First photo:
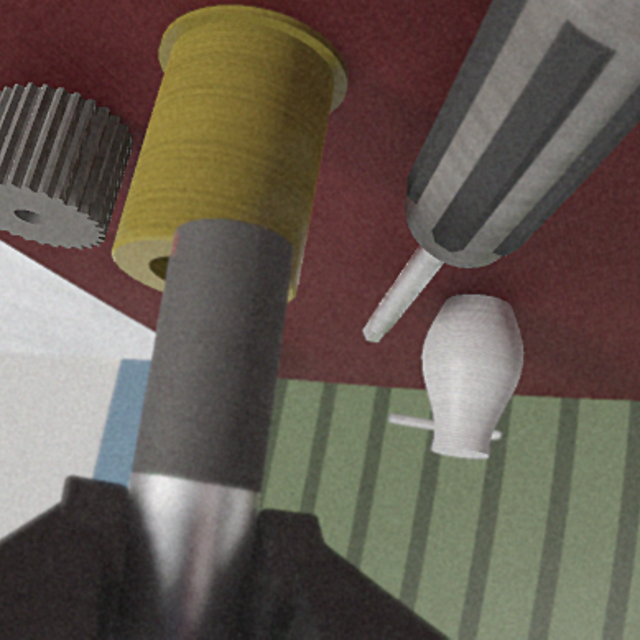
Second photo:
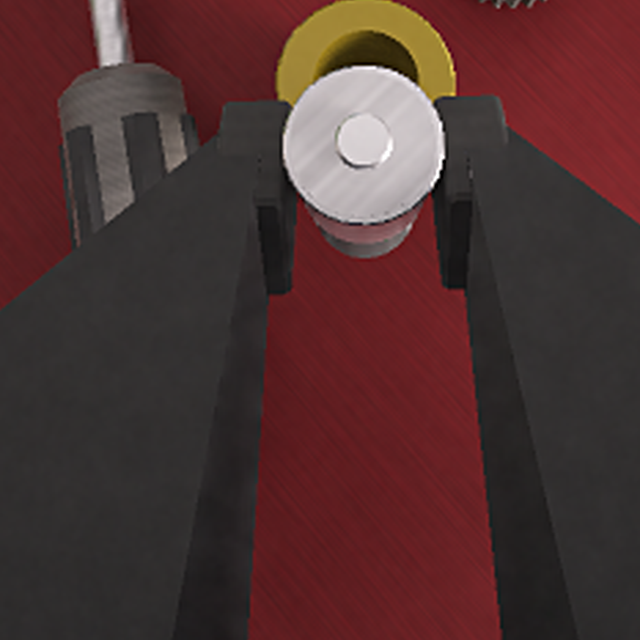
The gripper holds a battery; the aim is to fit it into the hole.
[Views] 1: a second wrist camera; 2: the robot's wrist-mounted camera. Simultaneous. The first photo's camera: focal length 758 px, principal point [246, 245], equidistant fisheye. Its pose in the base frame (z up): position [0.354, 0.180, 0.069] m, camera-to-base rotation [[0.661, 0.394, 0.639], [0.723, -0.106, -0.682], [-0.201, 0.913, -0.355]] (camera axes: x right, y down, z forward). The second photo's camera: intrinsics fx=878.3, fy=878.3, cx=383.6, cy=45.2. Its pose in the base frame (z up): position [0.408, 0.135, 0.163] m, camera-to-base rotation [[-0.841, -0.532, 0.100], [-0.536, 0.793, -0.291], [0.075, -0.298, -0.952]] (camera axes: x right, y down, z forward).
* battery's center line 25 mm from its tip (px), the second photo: [364, 182]
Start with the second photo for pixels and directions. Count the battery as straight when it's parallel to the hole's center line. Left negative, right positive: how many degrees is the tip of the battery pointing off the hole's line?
3°
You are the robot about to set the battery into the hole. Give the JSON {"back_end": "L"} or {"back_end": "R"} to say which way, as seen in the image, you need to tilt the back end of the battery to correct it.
{"back_end": "R"}
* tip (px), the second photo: [364, 206]
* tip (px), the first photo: [234, 241]
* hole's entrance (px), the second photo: [366, 80]
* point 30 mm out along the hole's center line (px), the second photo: [380, 13]
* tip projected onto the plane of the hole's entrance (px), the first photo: [235, 237]
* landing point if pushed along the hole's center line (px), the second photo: [364, 207]
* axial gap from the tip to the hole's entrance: 0.5 mm
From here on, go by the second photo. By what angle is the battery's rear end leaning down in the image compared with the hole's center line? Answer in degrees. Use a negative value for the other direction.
1
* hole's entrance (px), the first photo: [202, 277]
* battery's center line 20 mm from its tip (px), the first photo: [207, 407]
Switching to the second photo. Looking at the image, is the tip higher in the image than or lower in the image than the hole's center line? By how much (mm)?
18.7 mm lower
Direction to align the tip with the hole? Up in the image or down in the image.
up
